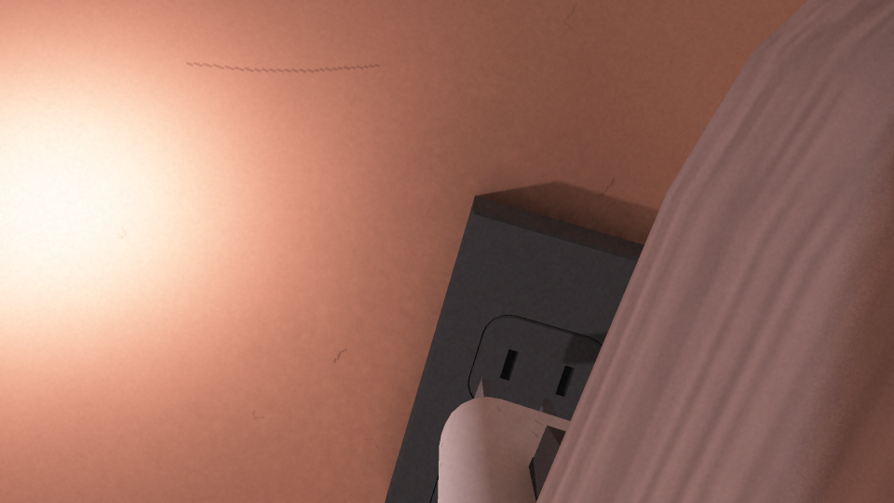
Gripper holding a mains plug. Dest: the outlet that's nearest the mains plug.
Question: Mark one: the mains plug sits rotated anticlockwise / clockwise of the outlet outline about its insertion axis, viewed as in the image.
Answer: clockwise
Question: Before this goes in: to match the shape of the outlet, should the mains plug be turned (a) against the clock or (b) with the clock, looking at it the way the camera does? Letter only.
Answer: a
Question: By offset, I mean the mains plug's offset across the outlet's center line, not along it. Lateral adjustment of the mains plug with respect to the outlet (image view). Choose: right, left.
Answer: Right
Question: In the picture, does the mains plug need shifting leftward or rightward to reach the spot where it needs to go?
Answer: It needs shifting rightward.
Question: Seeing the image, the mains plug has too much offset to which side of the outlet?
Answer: The left
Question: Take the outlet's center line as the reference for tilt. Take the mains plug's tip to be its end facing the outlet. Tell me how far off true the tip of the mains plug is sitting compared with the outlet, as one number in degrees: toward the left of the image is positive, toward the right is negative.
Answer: 3°
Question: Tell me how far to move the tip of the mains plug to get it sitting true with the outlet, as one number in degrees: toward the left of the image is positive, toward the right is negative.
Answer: -3°
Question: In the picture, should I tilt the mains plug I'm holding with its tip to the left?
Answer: No
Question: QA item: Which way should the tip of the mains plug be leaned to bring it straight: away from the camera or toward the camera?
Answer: The tip should be leaned 2° away from the camera.
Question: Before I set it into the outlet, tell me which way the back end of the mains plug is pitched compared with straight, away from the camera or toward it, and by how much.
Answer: Away from the camera by 2°
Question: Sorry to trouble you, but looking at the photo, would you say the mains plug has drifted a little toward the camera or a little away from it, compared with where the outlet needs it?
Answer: toward
